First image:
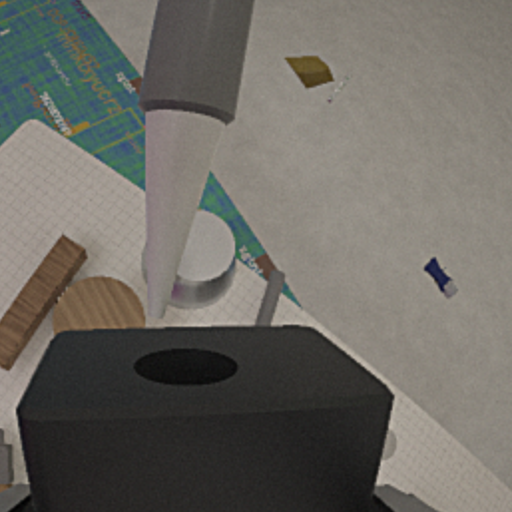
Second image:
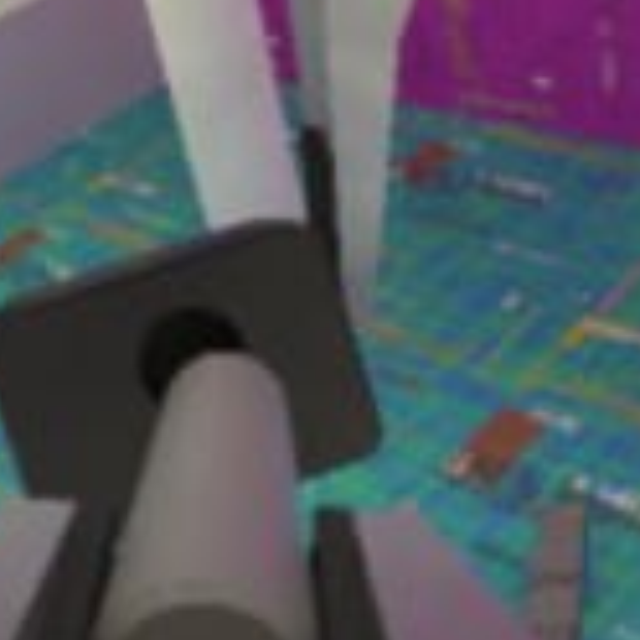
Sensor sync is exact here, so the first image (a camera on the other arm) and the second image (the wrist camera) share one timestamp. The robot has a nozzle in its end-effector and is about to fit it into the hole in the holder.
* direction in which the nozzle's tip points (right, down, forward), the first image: [-0.15, 0.94, 0.31]
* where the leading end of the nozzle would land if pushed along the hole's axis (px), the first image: [156, 364]
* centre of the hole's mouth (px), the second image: [193, 362]
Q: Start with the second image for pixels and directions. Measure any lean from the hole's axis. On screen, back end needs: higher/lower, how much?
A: Higher, 3.3°
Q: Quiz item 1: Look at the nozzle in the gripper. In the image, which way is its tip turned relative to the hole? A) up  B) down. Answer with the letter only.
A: A
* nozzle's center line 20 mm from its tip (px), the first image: [177, 164]
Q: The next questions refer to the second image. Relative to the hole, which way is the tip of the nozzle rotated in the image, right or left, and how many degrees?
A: Right, 6.9 degrees
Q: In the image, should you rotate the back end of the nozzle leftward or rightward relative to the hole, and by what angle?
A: Rightward, 6.9°
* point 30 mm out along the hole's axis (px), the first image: [190, 137]
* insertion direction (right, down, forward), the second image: [-0.12, 0.04, 0.99]
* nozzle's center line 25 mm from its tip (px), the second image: [226, 408]
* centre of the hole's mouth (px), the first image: [186, 365]
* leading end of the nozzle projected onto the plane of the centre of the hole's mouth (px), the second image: [224, 356]
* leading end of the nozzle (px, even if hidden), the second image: [229, 363]
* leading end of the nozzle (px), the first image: [156, 316]
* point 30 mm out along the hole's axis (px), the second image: [215, 398]
